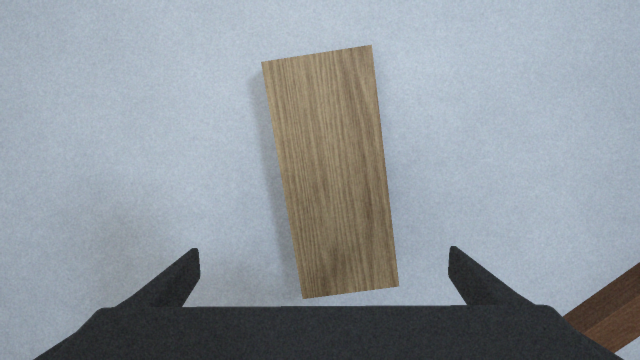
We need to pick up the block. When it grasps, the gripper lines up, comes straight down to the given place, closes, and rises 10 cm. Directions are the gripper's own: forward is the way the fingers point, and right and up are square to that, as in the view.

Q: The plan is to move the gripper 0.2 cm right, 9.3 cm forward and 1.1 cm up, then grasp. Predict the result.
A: It's held firmly, and lifts cleanly.

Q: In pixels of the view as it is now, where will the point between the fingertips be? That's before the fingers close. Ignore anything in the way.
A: (327, 177)

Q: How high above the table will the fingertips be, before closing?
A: 2.9 cm
